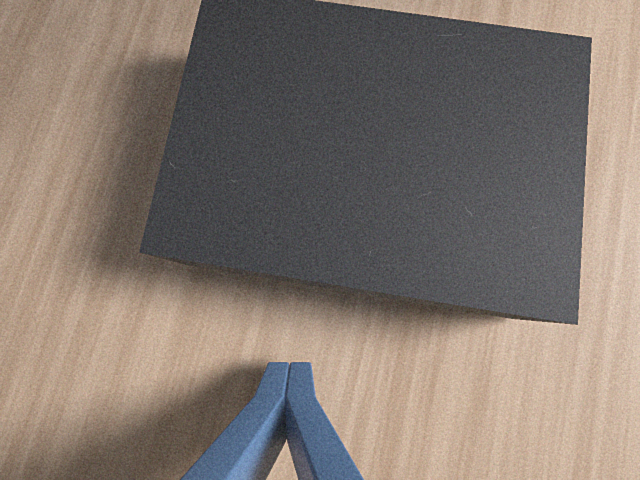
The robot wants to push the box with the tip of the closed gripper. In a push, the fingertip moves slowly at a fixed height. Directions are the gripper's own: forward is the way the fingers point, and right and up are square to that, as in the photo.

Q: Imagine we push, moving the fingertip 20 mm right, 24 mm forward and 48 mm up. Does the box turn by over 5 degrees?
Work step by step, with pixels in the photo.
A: The push goes from [290, 384] to [345, 236].
In the photo, it goes mostly up.
The center of mass is at [368, 162]. Projected to the push's height, it's at [365, 172].
The push's line passes through the center of mass.
Pushing up, through the center of mass, slides it with almost no turn.
Answer: No

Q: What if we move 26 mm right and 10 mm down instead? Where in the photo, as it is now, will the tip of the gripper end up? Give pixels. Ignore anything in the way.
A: [361, 407]

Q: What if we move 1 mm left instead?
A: [288, 384]
